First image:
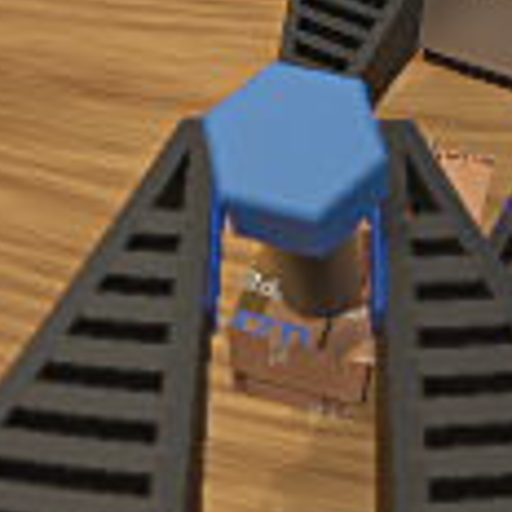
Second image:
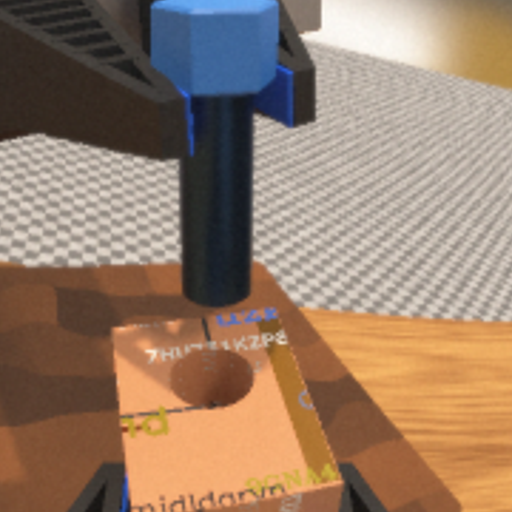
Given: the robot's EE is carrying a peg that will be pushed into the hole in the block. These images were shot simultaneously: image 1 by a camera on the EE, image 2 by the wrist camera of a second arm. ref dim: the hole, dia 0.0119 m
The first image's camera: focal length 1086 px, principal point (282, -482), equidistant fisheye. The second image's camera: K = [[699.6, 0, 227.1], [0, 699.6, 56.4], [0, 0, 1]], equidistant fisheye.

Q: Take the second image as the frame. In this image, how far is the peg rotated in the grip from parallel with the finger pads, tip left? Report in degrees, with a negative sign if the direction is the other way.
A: 5
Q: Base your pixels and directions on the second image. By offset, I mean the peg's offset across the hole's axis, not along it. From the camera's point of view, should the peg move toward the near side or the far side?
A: Toward the near side.
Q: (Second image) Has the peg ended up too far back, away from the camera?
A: Yes
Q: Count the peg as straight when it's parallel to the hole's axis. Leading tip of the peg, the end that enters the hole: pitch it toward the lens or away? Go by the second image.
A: Away
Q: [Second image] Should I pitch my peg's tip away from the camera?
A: Yes.
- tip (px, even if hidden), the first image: (321, 284)
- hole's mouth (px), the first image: (356, 267)
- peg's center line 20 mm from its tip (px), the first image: (309, 224)
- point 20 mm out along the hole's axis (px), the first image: (365, 189)
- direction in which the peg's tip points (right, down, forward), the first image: [0.09, 0.85, 0.52]
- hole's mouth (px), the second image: (211, 377)
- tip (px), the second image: (216, 293)
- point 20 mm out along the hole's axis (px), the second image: (207, 268)
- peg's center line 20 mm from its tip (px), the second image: (216, 162)
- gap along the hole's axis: 8.9 mm
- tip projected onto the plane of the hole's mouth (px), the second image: (218, 337)
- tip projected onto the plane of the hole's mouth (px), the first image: (319, 314)
